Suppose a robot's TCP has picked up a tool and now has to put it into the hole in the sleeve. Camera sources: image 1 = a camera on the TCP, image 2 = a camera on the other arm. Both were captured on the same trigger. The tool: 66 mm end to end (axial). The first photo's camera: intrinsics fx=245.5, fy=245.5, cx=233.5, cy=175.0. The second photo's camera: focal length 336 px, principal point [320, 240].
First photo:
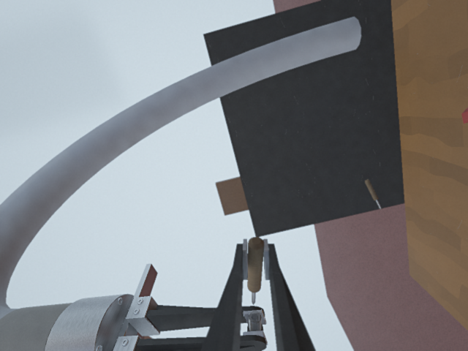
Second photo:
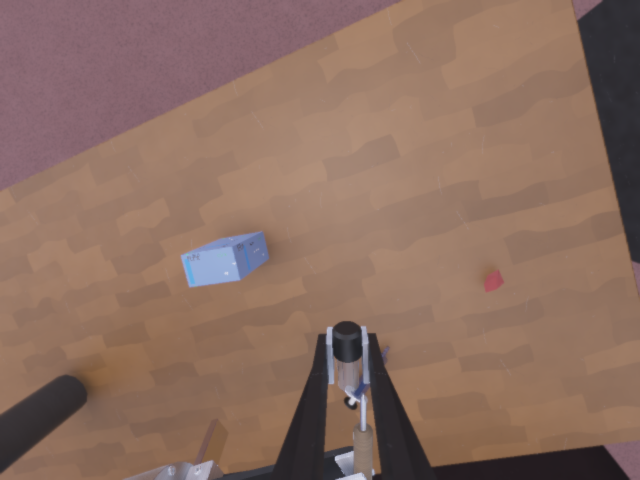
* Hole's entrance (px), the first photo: [254, 316]
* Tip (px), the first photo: [253, 304]
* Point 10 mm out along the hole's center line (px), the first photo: [254, 309]
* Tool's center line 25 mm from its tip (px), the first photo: [254, 284]
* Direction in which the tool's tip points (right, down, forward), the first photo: [0.02, 0.82, 0.57]
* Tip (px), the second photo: [363, 394]
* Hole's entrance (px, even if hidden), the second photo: [348, 384]
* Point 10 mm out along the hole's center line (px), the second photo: [349, 402]
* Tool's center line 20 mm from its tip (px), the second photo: [363, 427]
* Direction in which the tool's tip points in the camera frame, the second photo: [-0.05, -0.91, -0.40]
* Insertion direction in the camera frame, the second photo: [-0.06, -0.93, -0.36]
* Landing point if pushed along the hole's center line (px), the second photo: [363, 386]
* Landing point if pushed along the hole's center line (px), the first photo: [253, 308]
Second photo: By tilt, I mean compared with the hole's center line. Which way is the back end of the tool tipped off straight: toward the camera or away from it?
The back end is tipped away from the camera.
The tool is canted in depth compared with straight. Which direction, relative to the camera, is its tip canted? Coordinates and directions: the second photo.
Toward the camera
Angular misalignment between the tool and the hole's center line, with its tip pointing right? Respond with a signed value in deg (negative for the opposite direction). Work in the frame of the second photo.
1
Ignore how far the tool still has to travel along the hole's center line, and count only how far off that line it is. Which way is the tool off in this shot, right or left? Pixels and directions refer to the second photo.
It's off to the right.
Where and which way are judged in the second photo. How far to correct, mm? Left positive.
5.9 mm
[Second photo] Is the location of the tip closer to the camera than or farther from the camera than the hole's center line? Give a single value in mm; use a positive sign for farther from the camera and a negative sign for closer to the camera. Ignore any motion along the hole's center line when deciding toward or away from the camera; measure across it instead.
-0.7
